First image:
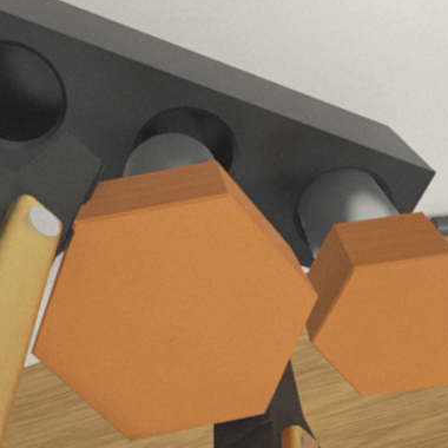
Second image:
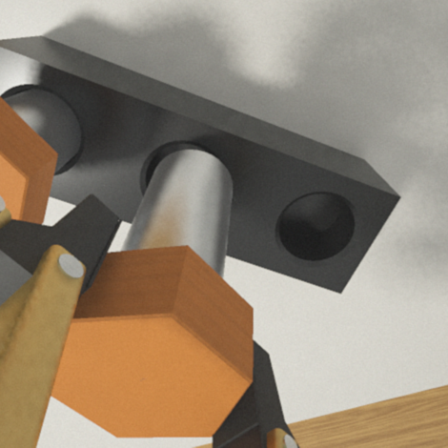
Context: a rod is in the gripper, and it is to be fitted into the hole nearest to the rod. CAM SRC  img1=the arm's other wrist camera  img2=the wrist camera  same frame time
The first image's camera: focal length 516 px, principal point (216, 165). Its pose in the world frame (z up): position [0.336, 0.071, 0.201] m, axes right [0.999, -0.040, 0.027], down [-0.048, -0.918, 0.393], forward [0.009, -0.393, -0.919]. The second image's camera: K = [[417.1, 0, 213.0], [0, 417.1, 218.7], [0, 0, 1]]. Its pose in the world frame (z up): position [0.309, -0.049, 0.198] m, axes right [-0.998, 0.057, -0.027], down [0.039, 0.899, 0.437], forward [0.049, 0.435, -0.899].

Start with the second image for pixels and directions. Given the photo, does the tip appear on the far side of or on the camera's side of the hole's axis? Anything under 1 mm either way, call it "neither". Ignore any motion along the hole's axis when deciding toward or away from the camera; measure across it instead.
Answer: camera's side

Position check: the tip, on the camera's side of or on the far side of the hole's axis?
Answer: camera's side

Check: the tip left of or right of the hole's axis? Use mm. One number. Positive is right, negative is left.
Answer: 3.3

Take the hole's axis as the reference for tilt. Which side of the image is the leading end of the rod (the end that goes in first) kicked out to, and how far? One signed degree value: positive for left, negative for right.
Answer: -2°

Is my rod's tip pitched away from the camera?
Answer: No.

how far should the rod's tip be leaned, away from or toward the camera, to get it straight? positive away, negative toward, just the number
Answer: +9°
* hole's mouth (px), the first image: (186, 157)
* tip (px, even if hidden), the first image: (171, 178)
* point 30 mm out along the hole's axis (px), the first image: (182, 200)
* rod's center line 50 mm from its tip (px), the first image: (173, 242)
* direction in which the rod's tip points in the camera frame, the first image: [-0.09, -0.25, 0.96]
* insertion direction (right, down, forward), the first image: [-0.03, -0.39, 0.92]
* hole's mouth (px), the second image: (184, 184)
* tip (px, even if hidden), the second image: (193, 183)
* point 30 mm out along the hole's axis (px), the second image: (175, 217)
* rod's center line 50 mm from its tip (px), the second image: (168, 277)
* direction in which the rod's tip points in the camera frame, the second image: [0.09, -0.56, 0.82]
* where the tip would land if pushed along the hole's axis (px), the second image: (194, 175)
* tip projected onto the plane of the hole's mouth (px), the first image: (173, 167)

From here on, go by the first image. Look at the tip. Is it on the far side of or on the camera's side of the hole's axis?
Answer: far side
